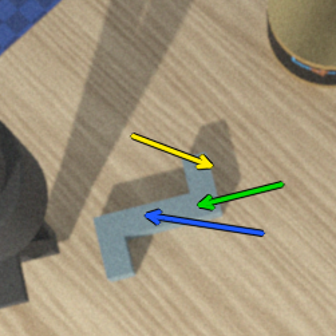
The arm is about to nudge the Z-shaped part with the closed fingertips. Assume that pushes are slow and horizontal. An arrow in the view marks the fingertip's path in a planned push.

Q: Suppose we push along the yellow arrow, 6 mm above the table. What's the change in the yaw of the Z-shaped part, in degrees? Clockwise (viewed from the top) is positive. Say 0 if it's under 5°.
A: 16
